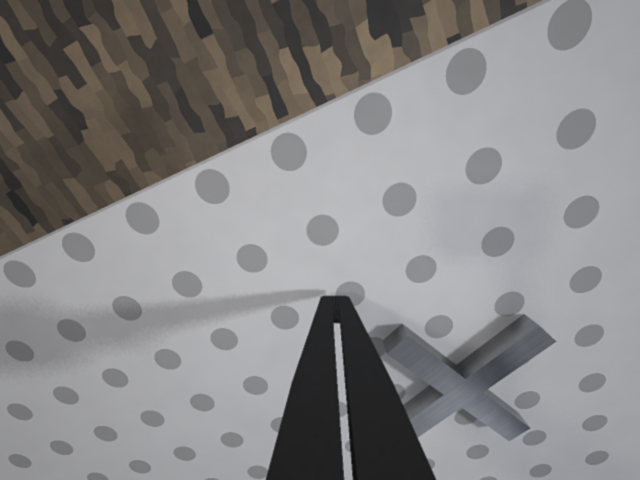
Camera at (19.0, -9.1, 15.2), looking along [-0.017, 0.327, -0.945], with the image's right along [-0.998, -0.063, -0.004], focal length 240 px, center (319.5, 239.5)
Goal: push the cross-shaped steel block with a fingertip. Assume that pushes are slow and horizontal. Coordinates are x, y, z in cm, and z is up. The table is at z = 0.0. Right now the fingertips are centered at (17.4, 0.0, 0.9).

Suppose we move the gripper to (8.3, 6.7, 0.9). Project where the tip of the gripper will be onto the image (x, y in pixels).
(442, 378)

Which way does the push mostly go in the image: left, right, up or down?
right

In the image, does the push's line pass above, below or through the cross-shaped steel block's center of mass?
Through it

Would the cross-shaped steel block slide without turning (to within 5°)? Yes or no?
Yes

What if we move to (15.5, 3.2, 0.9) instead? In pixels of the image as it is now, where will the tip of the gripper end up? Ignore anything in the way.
(357, 336)

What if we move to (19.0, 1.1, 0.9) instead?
(311, 310)

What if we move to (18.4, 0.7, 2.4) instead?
(319, 319)

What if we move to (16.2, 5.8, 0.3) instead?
(343, 356)
